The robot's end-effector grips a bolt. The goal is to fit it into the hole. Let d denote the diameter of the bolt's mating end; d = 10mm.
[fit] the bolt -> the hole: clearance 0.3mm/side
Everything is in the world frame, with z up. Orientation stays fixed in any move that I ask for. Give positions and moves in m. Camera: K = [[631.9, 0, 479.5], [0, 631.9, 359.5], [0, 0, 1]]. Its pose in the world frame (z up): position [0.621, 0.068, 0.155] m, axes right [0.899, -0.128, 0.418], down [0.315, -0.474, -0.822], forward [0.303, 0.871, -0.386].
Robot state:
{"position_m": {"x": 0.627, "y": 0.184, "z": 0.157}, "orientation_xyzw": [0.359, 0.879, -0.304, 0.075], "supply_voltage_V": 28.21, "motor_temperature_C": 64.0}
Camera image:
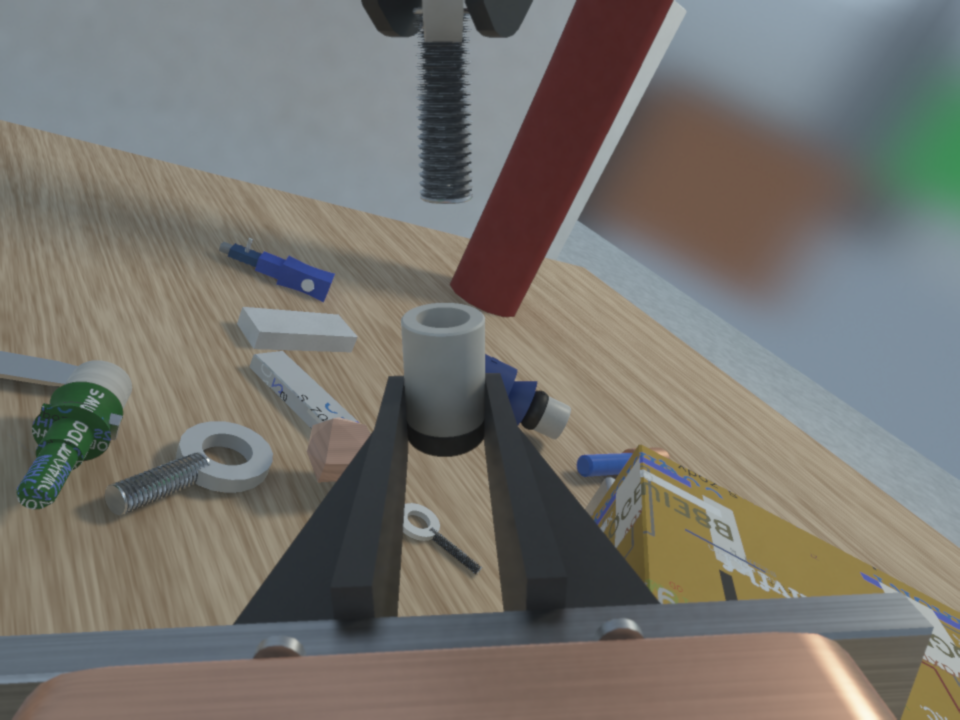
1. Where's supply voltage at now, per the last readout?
28.21 V

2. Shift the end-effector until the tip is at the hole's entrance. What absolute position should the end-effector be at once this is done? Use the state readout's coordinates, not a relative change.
{"x": 0.635, "y": 0.181, "z": 0.136}
